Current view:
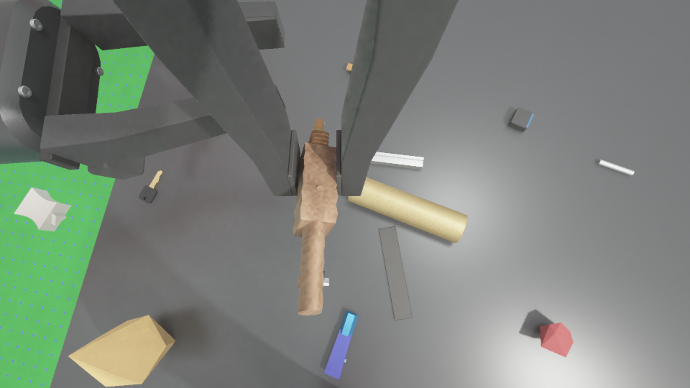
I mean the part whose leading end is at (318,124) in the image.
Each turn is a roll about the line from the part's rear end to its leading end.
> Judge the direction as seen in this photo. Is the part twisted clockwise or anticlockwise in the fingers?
Clockwise
